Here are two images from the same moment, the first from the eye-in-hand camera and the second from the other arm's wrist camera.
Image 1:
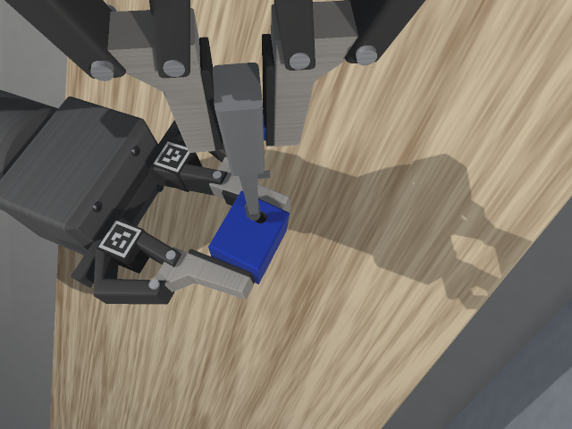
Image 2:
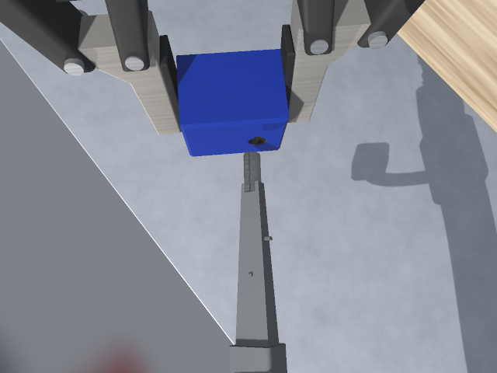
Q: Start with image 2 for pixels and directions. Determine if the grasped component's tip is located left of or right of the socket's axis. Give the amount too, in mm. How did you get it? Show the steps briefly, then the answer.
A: Leading end at (251, 154), socket at (257, 141)
Gap along the axis ≈ 5.0 mm
Pushed straight in, it lands at (250, 139)
Its miss has a component of 6.7 px left
Scale that way ≈ 3.15 px/mm
Offset = 6.7 / 3.15 = 2.1 mm
Final answer: 2.1 mm left
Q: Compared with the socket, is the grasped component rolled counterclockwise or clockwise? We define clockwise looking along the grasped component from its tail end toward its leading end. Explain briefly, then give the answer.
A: Across its leading end, its midline runs from (244, 156) to (259, 152)
Matched to the socket, that would run from (243, 154) to (260, 154)
So it's rolled about 32° counterclockwise
Final answer: Counterclockwise
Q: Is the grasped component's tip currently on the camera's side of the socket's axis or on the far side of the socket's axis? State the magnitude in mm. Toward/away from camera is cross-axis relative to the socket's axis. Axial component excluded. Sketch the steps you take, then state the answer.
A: Image 2: leading end at (251, 154), socket at (257, 141)
Image 1: leading end at (254, 215), socket at (260, 217)
Let g be the gap along the axis, d the offset away from image 2's camera, and s the offset to the right in image 2
s ≈ -2.1 mm
In image 2 it looks 3.9 mm out along the axis: 0.93 g + 0.36 d = 3.9
In image 1 it looks -2.7 mm across the axis (right is positive): 0.93 d + 0.37 s = -2.7
Solving: g = 5.0 mm, d = -2.1 mm
Final answer: 2.1 mm to the camera's side
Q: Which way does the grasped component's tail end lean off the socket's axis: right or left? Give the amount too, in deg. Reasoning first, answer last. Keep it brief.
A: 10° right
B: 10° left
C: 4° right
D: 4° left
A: Leading end at (251, 154)
50 mm back along its center line: (256, 324)
If it were straight, that would be at (268, 323)
The difference has a component of 11.9 px left
At about 3.59 px/mm, that's 11.9 / 3.59 = 3.3 mm
Its tail end leans asin(3.3 / 50) = 4° that way, so its leading end points right
Final answer: D
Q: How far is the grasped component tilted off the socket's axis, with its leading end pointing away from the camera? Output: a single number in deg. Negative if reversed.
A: 1
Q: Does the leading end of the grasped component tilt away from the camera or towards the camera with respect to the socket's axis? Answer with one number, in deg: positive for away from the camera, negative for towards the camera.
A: 1
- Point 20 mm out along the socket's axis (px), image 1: (260, 198)
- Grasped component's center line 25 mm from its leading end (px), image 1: (251, 193)
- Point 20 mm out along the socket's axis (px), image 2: (263, 202)
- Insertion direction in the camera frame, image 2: [-0.09, -0.96, 0.26]
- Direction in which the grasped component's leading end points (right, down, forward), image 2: [-0.02, -0.96, 0.27]
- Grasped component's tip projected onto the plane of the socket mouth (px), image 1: (254, 219)
